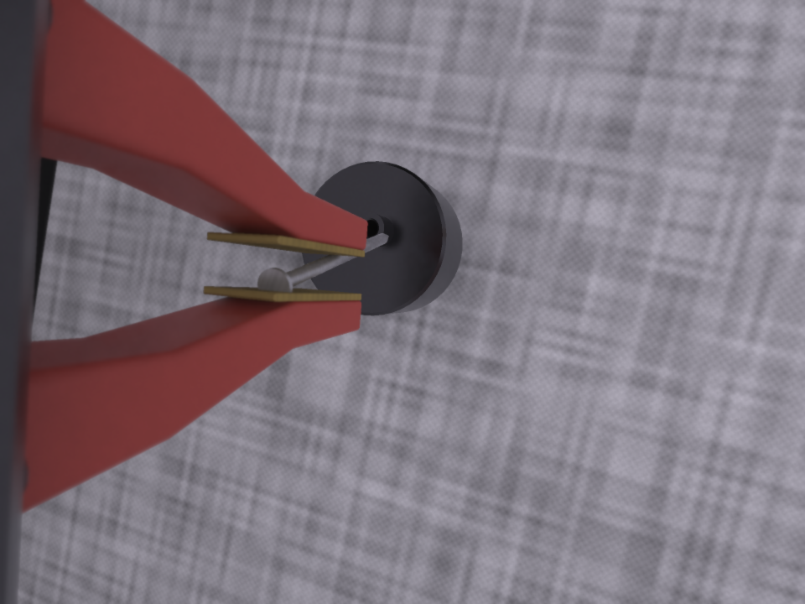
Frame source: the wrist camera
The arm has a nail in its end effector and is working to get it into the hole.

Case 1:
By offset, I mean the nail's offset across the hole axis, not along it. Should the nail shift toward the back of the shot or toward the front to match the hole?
Toward the back
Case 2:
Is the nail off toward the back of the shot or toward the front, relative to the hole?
Toward the front
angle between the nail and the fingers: 14.2°
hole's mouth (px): [369, 228]
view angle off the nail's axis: 21.1°
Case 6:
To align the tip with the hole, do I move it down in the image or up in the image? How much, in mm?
up, 1 mm
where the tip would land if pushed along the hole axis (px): [393, 237]
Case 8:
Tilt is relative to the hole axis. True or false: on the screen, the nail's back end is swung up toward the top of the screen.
False
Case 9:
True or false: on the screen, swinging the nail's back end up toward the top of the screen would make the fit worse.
False
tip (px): [387, 236]
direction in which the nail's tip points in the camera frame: [0.31, -0.25, 0.92]
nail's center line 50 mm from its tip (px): [307, 271]
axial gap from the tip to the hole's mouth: 5 mm
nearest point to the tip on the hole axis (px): [363, 226]
